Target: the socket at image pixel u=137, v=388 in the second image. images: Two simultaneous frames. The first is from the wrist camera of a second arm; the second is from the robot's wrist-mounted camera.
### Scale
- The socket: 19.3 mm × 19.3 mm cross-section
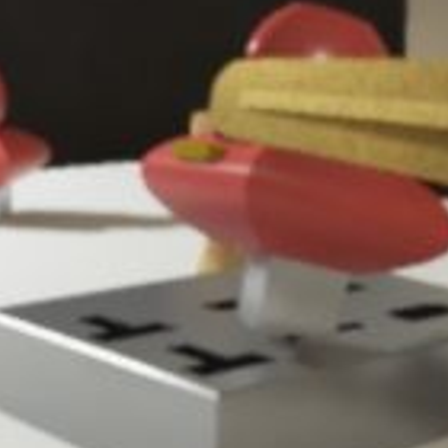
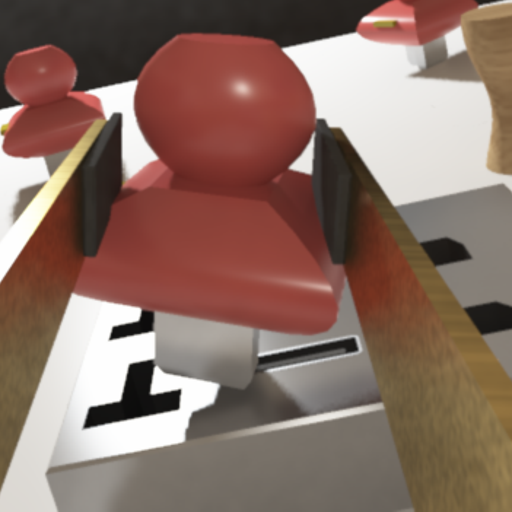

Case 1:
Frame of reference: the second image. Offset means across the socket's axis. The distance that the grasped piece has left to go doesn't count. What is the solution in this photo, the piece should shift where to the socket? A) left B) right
A

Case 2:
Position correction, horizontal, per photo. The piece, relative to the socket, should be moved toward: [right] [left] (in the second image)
Left

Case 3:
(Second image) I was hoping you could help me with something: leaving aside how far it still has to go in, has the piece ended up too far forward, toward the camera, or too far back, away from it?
forward

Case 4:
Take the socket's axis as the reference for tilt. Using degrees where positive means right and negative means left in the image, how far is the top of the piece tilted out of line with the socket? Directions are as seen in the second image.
15°

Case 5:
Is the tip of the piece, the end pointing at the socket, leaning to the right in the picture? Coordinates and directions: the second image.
No

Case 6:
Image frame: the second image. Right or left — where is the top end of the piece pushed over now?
It is pushed over to the right.

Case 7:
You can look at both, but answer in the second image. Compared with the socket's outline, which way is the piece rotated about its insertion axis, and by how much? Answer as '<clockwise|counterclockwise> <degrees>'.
clockwise 14

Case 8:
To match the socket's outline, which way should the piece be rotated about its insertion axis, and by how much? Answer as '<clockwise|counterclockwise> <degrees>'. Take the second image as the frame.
counterclockwise 14
